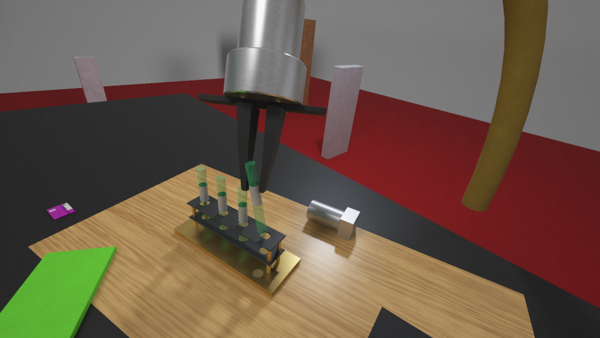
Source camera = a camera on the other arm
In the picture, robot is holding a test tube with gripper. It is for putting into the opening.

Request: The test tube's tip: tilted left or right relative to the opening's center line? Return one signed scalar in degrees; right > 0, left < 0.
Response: +9
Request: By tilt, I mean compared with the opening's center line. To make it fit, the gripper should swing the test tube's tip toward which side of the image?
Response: Left
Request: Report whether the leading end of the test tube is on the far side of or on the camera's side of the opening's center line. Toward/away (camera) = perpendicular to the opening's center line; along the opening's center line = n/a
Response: camera's side
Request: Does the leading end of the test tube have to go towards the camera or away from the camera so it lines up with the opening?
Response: away
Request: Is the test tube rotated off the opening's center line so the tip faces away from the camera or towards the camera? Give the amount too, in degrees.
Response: towards, 3°
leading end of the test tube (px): [263, 237]
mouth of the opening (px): [265, 235]
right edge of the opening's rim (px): [270, 235]
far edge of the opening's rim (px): [265, 231]
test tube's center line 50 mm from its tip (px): [257, 201]
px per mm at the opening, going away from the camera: 0.6
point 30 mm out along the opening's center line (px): [265, 215]
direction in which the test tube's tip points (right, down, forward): [0.07, 0.89, 0.46]
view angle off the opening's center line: 46°
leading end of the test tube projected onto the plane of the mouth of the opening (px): [263, 238]
